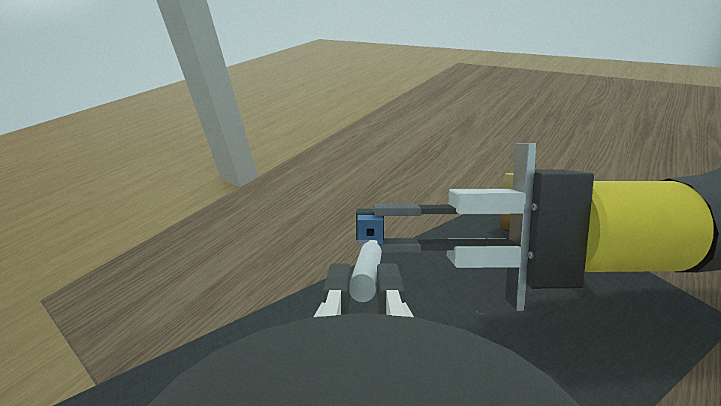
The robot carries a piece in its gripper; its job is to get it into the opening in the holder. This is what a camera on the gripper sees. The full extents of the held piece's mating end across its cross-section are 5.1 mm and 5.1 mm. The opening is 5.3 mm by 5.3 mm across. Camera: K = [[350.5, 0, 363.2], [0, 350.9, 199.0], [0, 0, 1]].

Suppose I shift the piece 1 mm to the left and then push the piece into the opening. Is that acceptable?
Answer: Not yet. Tilt the piece's rear end 5 deg to the right, pivoting on its leading end. Twist it 3 deg anticlockwise, as seen from its rear end. Then make that move, and slide it straight in.

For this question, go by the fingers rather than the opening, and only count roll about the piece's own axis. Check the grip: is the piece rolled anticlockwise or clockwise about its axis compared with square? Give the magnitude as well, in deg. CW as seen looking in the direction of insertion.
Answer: Can't tell exactly from this view: somewhere between 26 deg clockwise and 7 deg anticlockwise. A closer look or another angle would help.

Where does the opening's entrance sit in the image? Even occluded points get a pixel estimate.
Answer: (370, 232)

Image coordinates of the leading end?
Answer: (373, 244)

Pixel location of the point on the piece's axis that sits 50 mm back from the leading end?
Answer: (365, 273)

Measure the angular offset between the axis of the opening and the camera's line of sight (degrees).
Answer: 14 deg

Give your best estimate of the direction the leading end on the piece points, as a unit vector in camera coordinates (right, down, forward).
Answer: [0.09, -0.14, 0.99]

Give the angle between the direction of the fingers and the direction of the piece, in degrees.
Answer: 5 deg

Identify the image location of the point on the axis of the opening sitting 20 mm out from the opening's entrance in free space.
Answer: (371, 240)

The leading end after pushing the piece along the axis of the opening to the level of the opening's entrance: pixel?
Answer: (372, 232)
